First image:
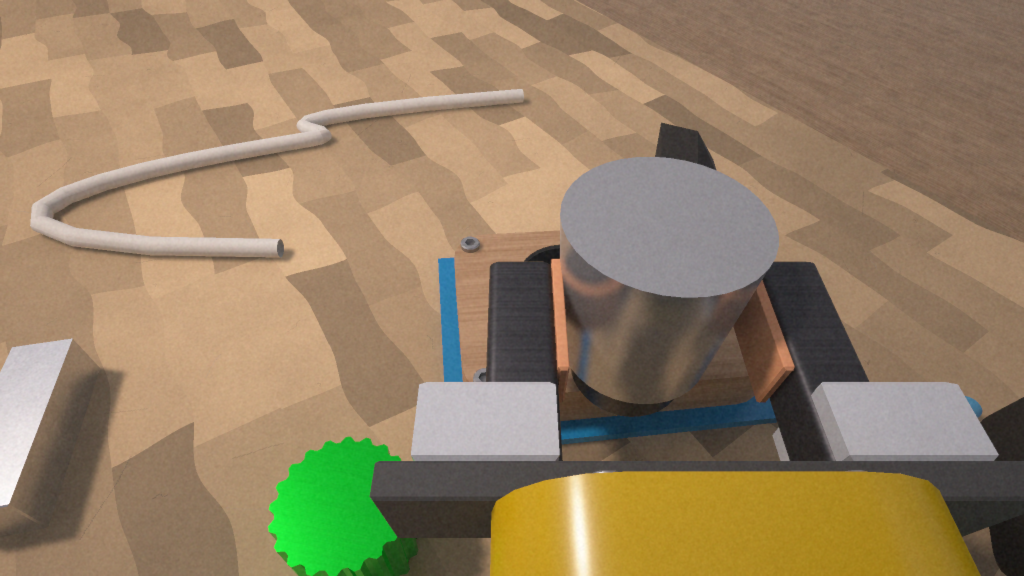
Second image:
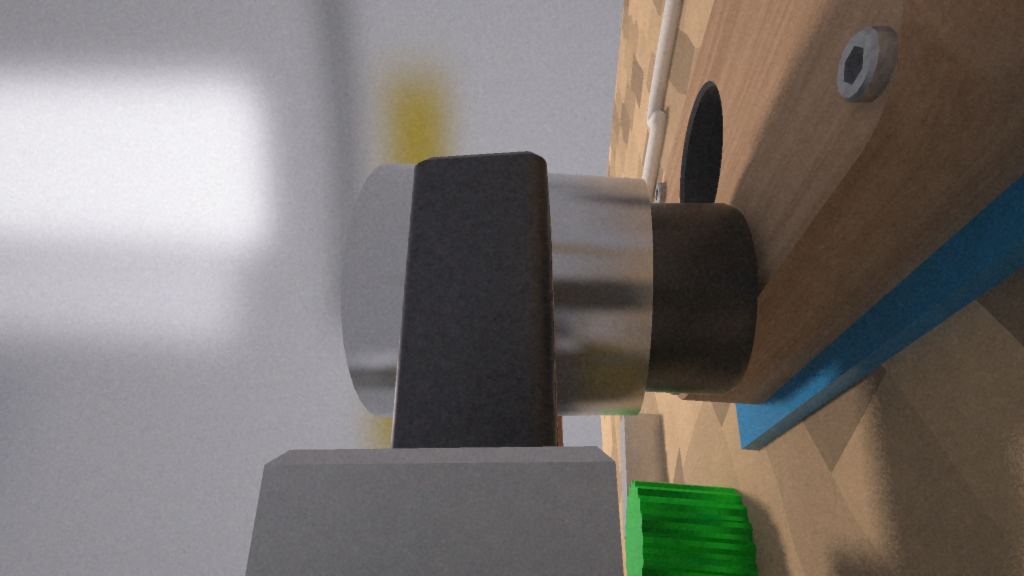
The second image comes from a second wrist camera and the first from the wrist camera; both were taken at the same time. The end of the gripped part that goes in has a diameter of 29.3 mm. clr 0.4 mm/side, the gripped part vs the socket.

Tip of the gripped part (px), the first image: [624, 370]
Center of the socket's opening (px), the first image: [568, 279]
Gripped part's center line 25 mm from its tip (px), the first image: [641, 310]
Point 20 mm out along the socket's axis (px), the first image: [577, 230]
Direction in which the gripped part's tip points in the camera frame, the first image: [0.00, 0.67, 0.74]
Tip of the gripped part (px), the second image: [727, 299]
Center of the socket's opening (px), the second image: [698, 165]
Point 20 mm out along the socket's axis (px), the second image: [597, 162]
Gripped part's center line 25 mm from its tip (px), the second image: [564, 294]
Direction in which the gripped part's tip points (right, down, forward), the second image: [0.99, 0.03, -0.12]
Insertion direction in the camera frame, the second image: [1.00, 0.05, -0.08]
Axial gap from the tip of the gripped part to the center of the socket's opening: 0.7 mm
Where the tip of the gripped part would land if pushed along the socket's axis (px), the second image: [732, 299]
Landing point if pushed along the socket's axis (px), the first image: [623, 371]

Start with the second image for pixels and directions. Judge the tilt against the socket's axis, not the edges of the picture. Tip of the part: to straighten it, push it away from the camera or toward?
Away

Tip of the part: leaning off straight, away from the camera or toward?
Toward

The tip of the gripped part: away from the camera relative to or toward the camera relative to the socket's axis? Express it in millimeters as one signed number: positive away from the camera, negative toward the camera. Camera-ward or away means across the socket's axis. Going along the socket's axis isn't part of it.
-27.8

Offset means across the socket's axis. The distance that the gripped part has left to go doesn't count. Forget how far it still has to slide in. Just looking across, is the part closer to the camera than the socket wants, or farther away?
closer

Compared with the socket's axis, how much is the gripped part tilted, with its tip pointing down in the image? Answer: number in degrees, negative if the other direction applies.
-1

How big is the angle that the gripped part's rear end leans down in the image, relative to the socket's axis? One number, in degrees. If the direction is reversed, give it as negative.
+1
